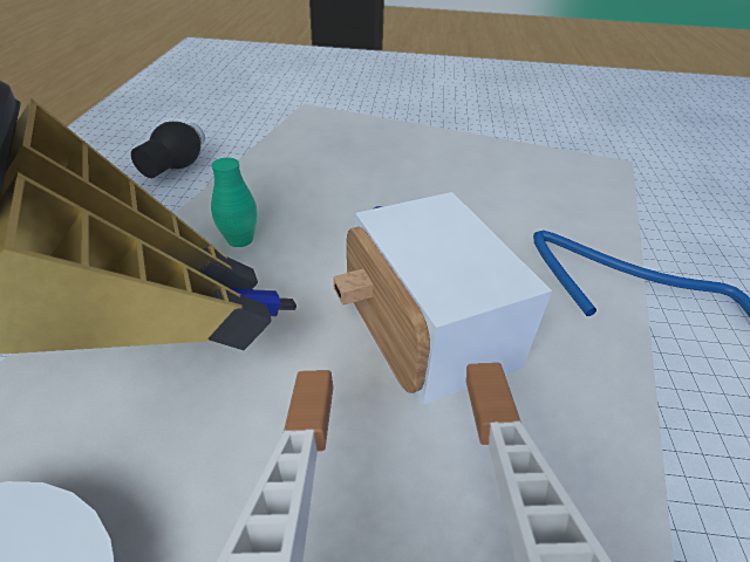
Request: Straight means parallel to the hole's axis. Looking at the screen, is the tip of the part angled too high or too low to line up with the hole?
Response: Too low
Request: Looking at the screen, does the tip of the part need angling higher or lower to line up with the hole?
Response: Higher
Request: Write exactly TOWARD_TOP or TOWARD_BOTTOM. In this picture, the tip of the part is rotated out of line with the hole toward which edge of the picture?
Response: TOWARD_BOTTOM
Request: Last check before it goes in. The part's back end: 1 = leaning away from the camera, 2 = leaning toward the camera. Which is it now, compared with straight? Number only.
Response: 2
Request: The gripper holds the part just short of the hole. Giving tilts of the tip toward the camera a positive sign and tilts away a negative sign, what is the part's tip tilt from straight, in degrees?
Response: -13°
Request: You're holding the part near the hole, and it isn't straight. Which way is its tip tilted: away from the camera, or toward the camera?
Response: away
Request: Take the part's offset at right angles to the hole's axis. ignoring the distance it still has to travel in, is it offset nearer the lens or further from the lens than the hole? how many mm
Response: nearer the lens, 4.5 mm
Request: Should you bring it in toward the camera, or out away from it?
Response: Out away from it
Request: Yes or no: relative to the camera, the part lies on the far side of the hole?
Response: No
